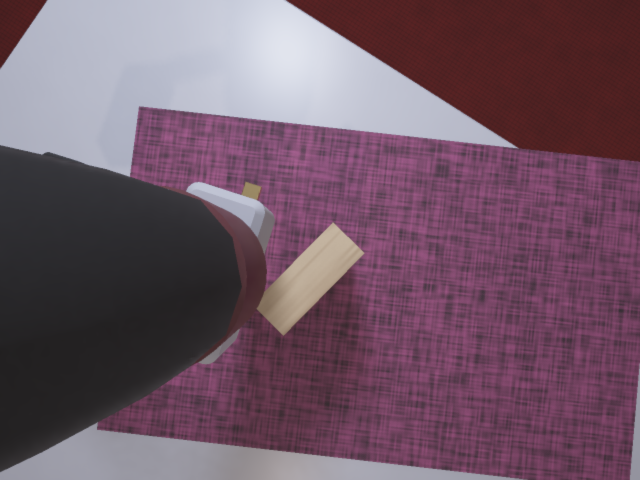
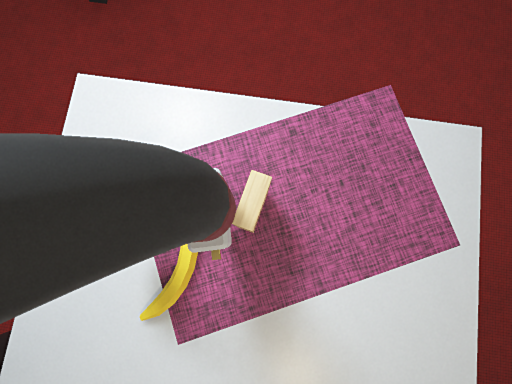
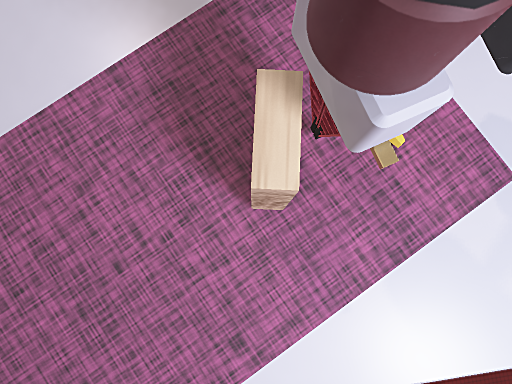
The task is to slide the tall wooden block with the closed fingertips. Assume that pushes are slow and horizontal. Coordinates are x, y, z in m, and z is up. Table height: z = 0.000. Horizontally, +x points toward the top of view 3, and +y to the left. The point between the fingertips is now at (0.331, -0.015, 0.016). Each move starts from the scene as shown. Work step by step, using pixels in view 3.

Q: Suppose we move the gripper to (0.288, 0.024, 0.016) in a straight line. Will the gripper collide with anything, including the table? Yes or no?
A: Path of the gripper's tip: (319, 130) to (271, 183)
Height above the table: 0.016 m to 0.016 m
After 0.006 m, the body of the gripper hits the tall wooden block at (302, 71).
Answer: Yes

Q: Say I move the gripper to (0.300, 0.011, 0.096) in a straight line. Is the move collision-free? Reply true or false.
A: Path of the gripper's tip: (319, 130) to (300, 141)
Height above the table: 0.016 m to 0.096 m
After 0.030 m, a finger hits the tall wooden block at (303, 71).
Answer: false

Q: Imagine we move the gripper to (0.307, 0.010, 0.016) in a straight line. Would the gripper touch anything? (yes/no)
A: Path of the gripper's tip: (319, 130) to (289, 159)
Height above the table: 0.016 m to 0.016 m
After 0.006 m, the body of the gripper hits the tall wooden block at (302, 71).
Answer: yes
